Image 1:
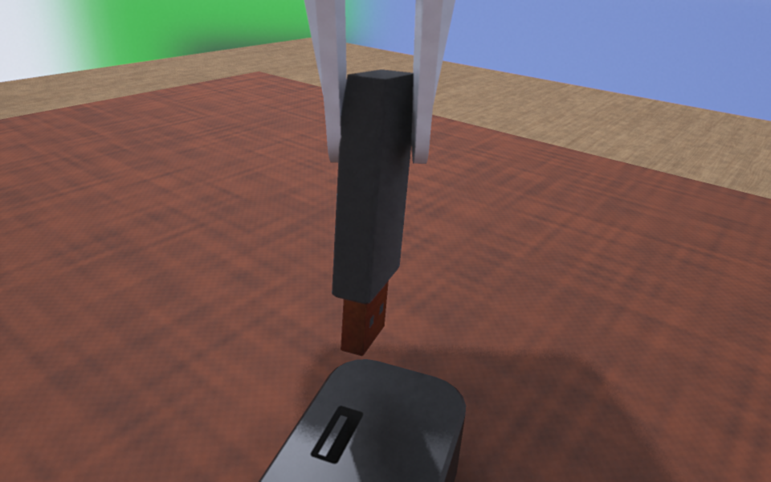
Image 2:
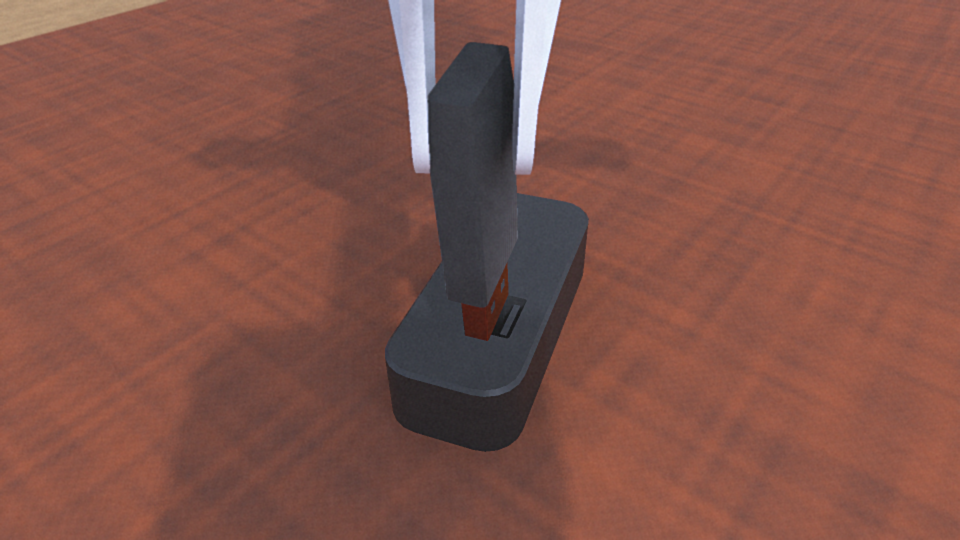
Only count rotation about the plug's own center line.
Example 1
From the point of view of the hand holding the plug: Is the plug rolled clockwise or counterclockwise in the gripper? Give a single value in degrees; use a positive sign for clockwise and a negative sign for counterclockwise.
19
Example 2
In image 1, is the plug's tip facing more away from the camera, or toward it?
Away
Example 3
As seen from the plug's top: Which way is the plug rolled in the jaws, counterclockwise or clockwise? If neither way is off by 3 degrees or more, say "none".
Clockwise
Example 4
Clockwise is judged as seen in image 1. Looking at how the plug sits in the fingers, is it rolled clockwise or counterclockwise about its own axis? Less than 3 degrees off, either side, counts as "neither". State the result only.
Clockwise
